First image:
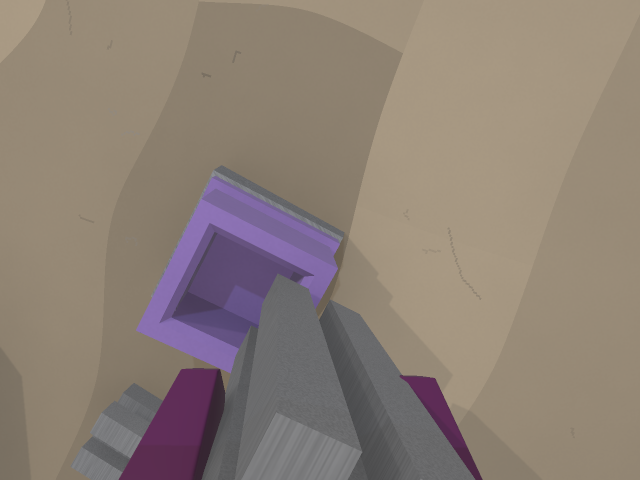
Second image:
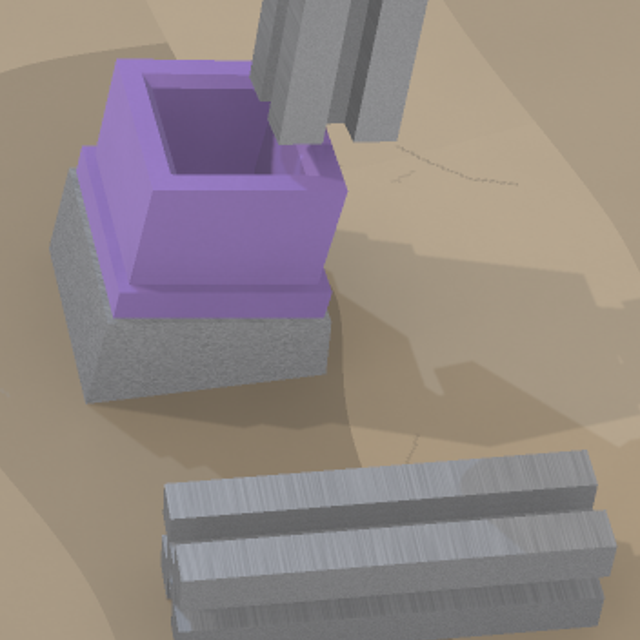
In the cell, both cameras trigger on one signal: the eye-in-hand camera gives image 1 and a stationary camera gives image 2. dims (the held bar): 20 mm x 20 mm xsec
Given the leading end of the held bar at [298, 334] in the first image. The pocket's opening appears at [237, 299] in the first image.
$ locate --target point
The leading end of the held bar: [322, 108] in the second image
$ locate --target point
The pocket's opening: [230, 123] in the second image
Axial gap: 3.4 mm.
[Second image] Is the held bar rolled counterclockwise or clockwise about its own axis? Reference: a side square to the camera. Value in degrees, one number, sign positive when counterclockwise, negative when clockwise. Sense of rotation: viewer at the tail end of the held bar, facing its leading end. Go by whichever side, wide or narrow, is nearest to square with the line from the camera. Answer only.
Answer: 21
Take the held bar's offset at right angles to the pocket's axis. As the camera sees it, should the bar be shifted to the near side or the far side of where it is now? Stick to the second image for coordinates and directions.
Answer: the near side
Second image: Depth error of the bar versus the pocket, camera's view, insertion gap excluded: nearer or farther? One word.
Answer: farther
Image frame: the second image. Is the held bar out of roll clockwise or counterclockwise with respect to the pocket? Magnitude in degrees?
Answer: 0°
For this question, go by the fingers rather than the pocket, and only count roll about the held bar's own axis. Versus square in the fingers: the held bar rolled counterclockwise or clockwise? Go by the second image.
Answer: clockwise
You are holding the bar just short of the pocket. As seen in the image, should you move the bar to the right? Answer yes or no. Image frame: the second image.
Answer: No
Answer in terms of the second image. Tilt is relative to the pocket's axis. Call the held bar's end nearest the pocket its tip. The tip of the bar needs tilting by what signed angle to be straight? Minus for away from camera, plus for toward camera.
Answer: -5°
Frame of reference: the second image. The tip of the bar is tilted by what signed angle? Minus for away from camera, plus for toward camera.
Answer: +5°
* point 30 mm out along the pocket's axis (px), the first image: [217, 361]
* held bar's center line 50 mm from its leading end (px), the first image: [315, 458]
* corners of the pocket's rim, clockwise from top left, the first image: [213, 233], [304, 278], [259, 361], [169, 320]
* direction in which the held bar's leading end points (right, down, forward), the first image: [-0.09, -0.09, 0.99]
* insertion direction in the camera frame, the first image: [-0.07, -0.21, 0.98]
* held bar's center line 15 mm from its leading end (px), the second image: [337, 30]
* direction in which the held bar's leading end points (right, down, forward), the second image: [-0.07, 0.74, 0.67]
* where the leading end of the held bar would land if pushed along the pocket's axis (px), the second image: [317, 124]
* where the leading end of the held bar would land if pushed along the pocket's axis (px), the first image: [297, 328]
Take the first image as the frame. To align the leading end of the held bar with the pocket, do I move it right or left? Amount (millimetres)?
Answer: left, 14.0 mm
